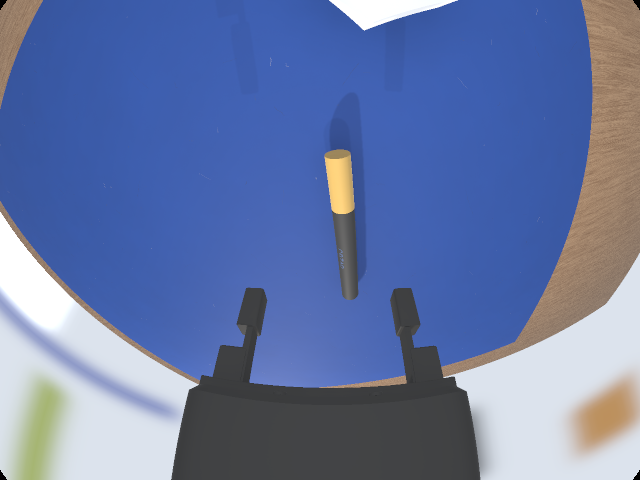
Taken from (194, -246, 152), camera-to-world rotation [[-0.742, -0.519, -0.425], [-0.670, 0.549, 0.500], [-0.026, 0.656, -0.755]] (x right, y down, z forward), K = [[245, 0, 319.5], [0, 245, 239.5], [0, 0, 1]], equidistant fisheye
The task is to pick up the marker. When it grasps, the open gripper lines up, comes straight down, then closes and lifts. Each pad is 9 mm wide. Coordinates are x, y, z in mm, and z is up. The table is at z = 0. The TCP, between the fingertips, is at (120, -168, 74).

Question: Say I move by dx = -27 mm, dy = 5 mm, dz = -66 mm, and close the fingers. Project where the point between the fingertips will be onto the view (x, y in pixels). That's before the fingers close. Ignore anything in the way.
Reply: (349, 243)

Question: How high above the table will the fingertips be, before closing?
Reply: 7 mm

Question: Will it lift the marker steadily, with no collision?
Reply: Yes

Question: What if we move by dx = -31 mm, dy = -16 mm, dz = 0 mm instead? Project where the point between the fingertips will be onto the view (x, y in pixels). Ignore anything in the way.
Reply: (386, 304)

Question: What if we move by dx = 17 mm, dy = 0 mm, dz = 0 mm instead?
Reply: (303, 281)

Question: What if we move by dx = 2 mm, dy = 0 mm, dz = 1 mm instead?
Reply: (326, 296)

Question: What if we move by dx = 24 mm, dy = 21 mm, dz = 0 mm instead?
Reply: (270, 293)

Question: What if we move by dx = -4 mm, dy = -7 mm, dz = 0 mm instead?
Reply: (342, 292)

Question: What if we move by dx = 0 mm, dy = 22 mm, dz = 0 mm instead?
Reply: (302, 311)

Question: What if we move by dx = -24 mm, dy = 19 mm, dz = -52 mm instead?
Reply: (334, 264)

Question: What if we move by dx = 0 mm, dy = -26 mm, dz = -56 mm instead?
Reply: (356, 207)
